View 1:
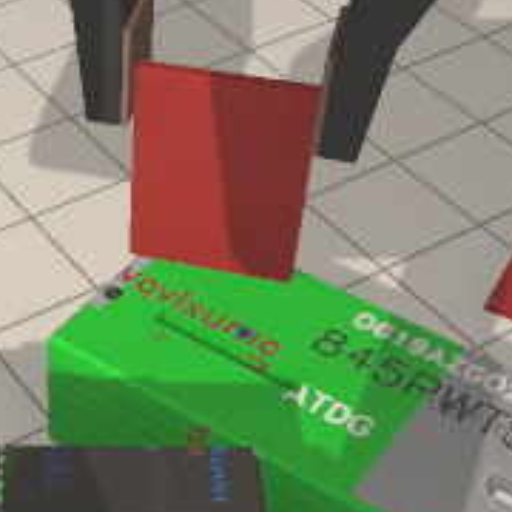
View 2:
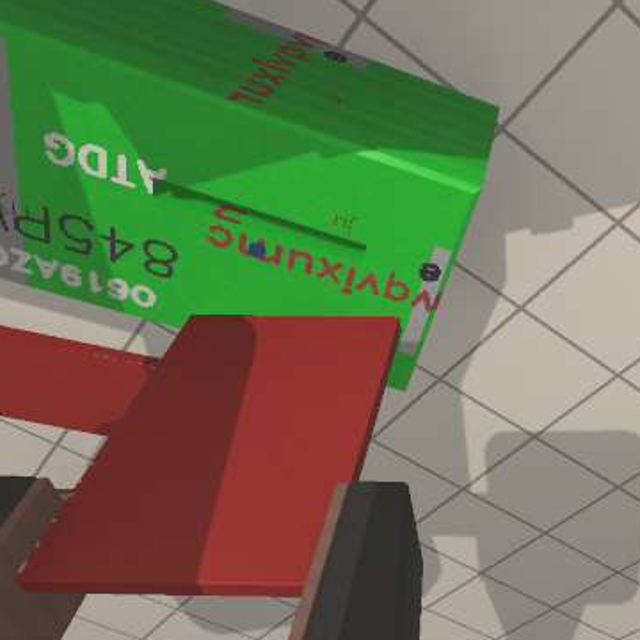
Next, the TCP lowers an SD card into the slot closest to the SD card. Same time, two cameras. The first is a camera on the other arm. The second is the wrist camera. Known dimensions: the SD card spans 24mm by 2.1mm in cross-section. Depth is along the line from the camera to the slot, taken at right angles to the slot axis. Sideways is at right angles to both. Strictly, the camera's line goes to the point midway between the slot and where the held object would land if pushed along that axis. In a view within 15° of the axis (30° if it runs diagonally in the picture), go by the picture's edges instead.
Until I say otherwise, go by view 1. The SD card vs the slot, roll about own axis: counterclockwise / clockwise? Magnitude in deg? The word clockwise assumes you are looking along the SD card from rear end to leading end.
21° counterclockwise
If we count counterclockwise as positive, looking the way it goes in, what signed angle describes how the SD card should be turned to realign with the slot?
-21°
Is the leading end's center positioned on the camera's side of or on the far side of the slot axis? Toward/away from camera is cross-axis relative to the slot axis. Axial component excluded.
far side
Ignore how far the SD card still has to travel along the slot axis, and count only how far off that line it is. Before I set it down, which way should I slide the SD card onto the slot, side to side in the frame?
Right
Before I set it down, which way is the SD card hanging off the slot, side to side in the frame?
Left
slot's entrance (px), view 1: (228, 350)
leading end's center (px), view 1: (209, 264)
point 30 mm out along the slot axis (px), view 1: (250, 187)
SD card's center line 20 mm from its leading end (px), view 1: (220, 153)
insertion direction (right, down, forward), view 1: [0.02, 0.67, 0.74]
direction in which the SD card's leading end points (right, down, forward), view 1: [0.03, 0.68, 0.74]
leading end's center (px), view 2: (297, 321)
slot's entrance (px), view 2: (261, 222)
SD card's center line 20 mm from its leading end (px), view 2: (230, 463)
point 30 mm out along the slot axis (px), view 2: (129, 414)
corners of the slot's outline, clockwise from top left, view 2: (153, 177), (366, 245), (361, 263), (152, 197)
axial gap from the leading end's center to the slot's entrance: 8.3 mm
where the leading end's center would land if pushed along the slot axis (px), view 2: (319, 278)
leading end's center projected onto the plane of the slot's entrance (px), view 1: (205, 305)
